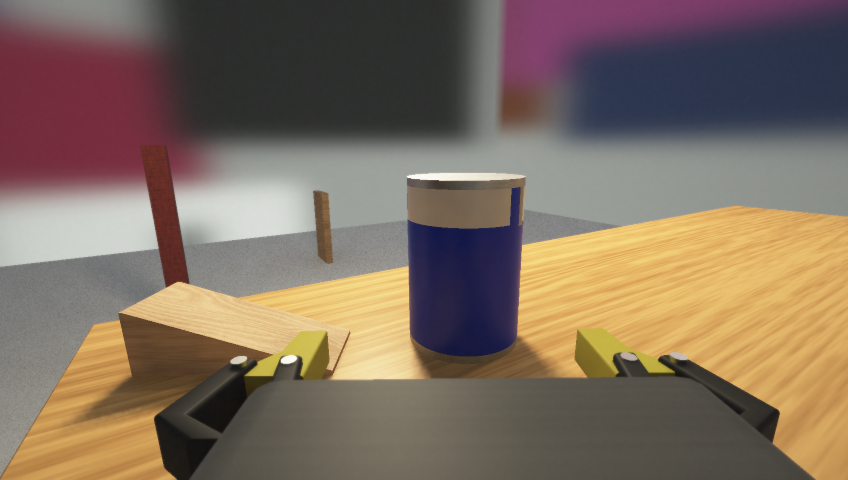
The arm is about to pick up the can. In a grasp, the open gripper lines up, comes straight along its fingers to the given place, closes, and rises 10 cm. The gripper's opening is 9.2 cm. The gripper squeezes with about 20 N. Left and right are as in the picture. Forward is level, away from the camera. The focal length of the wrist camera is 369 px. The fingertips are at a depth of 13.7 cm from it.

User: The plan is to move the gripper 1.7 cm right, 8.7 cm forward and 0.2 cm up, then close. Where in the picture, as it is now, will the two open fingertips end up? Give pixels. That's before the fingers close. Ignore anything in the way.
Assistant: [392, 269] and [545, 267]

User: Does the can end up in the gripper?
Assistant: No.

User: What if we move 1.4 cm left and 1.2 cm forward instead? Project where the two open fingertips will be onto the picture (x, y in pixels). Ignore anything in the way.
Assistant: [301, 331] and [529, 329]

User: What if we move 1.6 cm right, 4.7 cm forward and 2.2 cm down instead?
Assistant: [385, 338] and [566, 336]
